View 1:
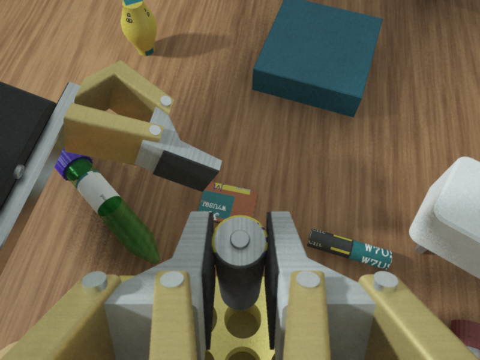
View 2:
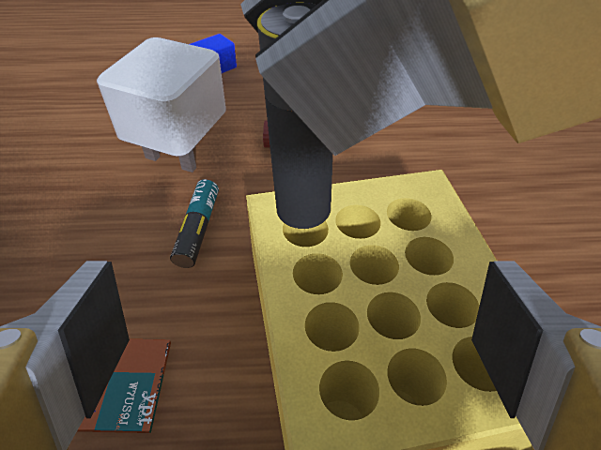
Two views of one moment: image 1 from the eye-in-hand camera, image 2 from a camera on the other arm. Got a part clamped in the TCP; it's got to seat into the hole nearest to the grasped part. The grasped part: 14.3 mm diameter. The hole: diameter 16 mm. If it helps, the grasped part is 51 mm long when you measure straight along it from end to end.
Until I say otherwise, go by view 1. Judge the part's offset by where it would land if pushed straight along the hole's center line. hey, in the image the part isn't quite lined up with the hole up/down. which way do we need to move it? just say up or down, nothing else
down
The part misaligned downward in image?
No
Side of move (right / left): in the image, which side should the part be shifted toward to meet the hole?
Right
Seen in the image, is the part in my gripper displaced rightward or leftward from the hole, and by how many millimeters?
Leftward, 1.3 mm
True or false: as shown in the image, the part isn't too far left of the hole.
False
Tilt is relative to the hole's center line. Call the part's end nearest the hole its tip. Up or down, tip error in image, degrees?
Down 2°
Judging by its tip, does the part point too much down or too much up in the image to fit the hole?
down
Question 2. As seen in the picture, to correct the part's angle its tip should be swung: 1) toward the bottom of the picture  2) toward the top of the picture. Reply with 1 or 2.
2
